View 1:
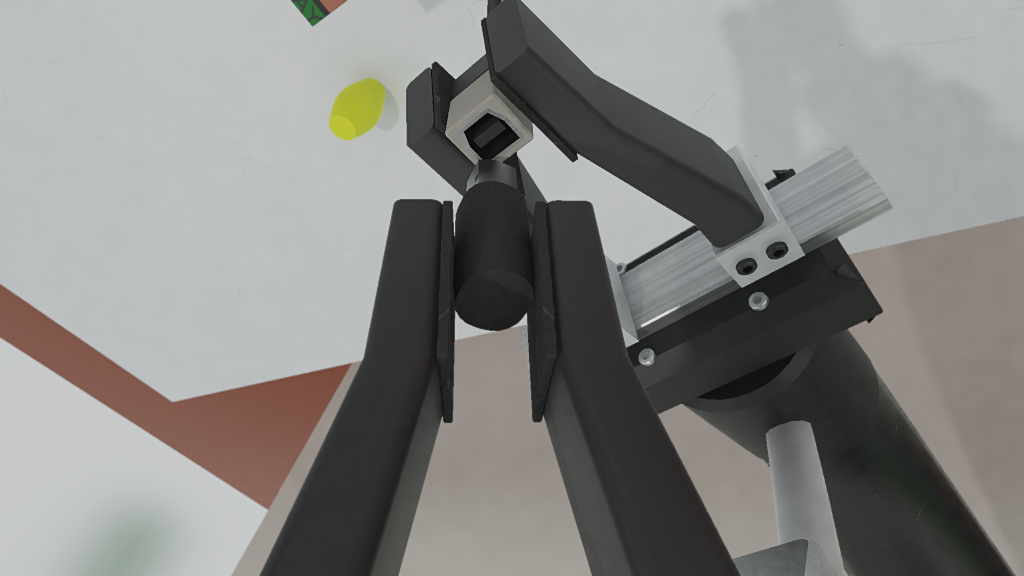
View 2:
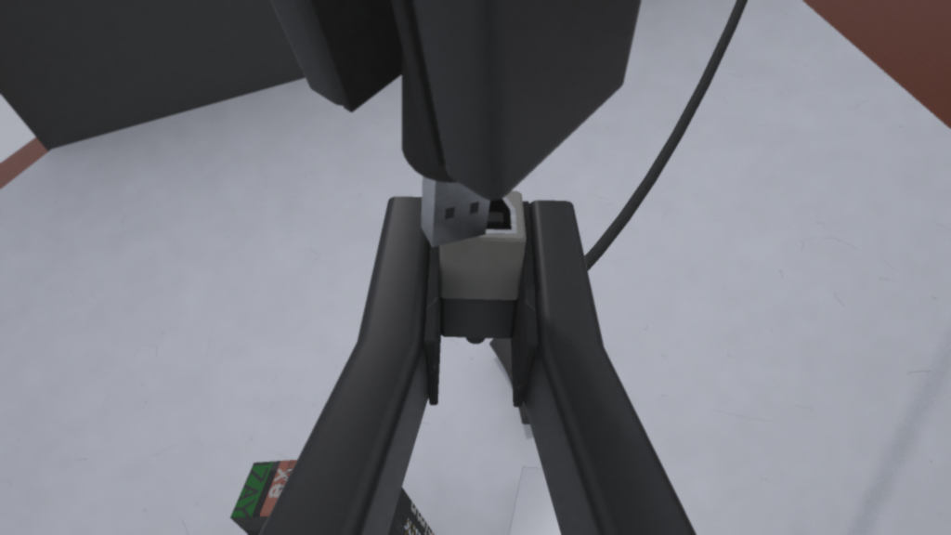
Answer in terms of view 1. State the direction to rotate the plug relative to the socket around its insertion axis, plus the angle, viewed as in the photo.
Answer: clockwise, 24°

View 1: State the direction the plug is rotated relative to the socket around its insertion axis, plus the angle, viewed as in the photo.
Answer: counterclockwise, 24°

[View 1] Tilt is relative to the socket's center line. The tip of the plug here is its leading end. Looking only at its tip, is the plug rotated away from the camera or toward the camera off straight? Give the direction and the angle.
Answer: Away from the camera, 2°

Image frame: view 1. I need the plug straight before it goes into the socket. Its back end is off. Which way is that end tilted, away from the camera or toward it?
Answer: Toward the camera.

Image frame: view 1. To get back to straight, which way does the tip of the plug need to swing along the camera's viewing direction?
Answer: Toward the camera

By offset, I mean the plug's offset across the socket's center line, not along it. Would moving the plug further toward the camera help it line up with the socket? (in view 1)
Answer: Yes

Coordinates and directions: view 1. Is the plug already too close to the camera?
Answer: No

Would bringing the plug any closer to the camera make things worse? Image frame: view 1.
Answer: No

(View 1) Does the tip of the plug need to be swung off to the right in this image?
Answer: Yes.

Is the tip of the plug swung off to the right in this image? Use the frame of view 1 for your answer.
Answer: No.

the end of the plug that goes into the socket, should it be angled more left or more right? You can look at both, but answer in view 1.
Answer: right
